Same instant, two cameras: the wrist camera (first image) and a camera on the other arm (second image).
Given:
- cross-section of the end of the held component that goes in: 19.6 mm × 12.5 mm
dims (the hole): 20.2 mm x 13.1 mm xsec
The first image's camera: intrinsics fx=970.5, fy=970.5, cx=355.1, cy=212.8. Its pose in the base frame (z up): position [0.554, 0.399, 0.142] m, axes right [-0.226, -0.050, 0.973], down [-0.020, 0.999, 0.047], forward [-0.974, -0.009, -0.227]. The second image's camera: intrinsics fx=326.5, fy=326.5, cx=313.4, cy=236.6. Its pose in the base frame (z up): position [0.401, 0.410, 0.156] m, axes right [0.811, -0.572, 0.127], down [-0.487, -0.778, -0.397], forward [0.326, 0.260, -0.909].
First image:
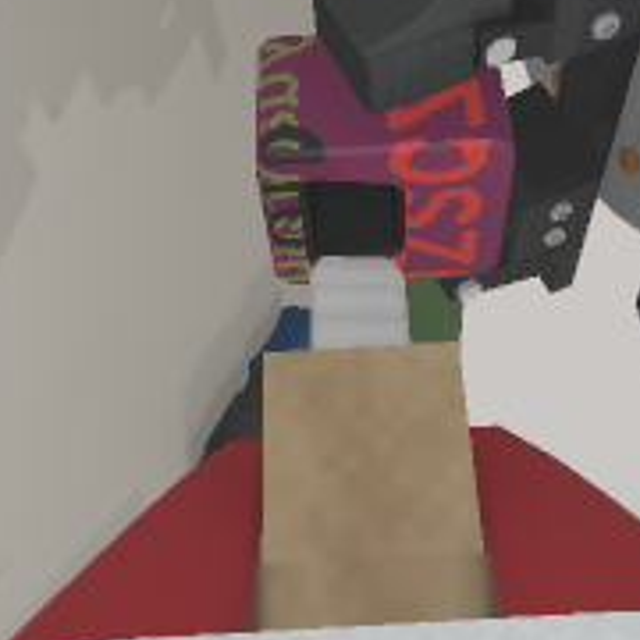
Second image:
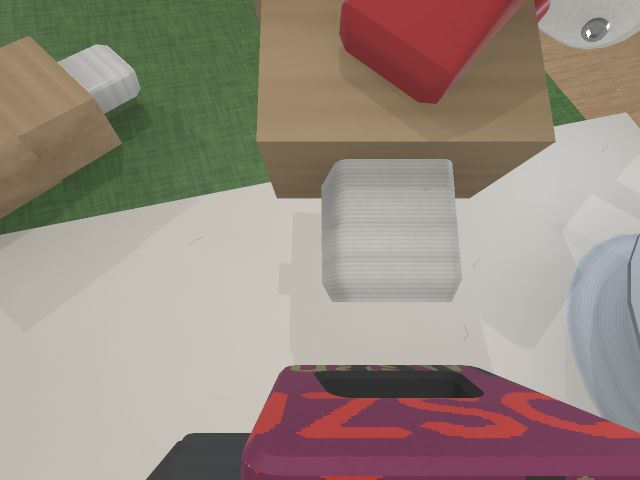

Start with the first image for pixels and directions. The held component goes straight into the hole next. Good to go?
Yes. It's lined up and straight, so push it straight in.
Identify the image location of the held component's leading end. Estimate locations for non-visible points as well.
(357, 286)
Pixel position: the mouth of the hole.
(354, 224)
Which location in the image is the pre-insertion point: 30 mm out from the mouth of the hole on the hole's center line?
(364, 415)
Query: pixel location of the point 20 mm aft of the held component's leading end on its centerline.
(365, 420)
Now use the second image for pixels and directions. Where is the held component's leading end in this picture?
(391, 302)
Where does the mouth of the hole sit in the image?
(395, 382)
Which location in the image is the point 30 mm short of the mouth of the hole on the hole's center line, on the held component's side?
(386, 173)
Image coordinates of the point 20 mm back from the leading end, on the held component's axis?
(385, 169)
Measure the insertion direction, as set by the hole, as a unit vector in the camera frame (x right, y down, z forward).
[0.00, 0.98, -0.19]
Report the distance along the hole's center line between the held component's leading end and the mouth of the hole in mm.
10.7 mm
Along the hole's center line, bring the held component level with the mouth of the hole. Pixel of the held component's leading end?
(395, 382)
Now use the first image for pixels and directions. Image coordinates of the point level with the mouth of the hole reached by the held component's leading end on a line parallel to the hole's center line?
(354, 224)
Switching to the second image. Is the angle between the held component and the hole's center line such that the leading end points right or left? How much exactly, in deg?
0°
